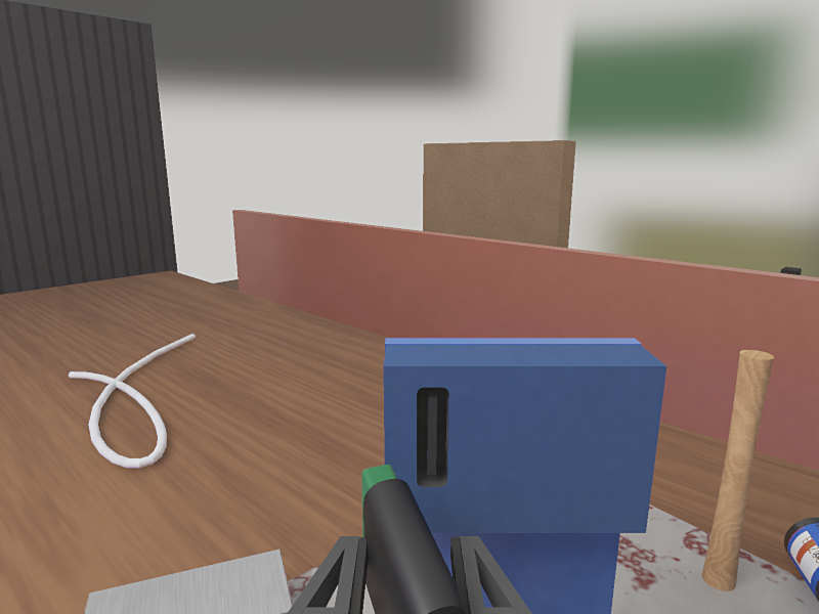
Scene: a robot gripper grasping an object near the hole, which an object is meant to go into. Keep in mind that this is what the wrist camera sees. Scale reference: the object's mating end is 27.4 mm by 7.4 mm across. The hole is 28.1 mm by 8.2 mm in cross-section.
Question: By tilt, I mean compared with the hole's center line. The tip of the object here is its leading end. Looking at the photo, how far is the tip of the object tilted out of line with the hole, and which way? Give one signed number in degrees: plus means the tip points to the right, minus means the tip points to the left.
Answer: -19°
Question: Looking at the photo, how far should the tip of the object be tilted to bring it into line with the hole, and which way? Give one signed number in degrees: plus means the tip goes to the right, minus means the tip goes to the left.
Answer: 19°
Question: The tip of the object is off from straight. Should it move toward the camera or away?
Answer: away
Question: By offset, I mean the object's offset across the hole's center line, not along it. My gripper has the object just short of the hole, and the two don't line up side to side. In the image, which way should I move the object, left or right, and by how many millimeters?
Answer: Right, 13.8 mm
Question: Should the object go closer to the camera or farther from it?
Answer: Closer
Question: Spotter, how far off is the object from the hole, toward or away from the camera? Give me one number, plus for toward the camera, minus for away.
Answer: -14.5 mm
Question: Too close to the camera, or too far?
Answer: Too far.
